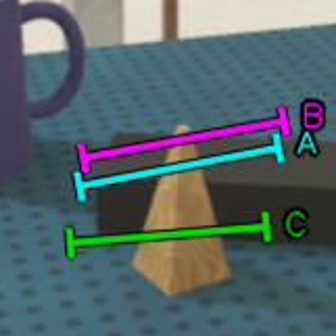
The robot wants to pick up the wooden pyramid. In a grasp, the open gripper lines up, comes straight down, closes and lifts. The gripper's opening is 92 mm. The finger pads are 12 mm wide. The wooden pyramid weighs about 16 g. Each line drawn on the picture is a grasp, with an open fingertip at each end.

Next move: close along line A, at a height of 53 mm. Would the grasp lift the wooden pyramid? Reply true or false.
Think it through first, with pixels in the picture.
Open fingertips: (79, 186) and (278, 148)
Way in: clear.
The fingers overlap it by 16 mm from their tips.
Width at the pads: 10 mm
Once gripped, the pads press on it about 10° from head-on.
Weight: about 16 g
Center of mass: (181, 233), 1 mm horizontally from the middle of where it's gripped
The pads can hold that.
Answer: true
